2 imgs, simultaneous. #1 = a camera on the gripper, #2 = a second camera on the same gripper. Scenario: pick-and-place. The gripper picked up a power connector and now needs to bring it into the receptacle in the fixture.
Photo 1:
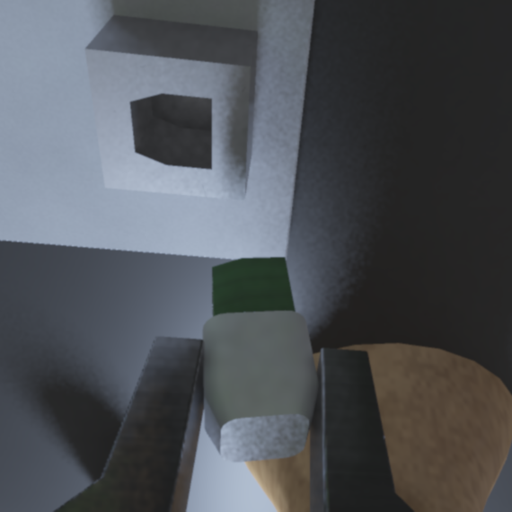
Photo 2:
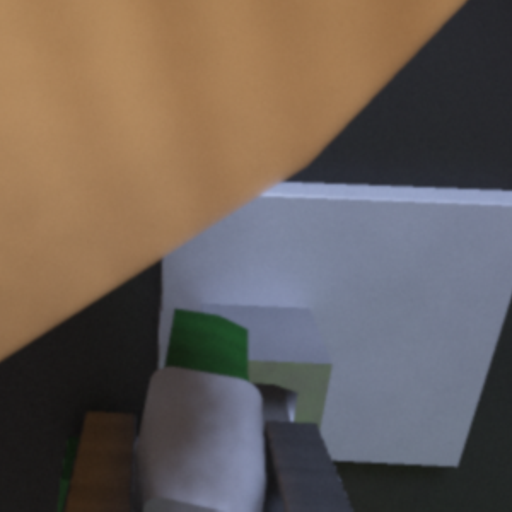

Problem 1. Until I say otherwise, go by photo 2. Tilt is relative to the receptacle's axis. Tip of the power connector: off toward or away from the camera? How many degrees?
Away, 3°

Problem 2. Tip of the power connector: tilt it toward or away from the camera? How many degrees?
Toward, 3°

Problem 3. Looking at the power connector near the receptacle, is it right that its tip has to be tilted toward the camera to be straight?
Yes

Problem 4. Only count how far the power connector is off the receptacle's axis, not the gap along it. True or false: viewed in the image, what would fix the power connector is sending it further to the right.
True

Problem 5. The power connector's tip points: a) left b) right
b

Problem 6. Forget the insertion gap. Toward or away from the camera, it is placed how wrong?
Too much toward the camera

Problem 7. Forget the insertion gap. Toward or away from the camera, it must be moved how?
Away from the camera
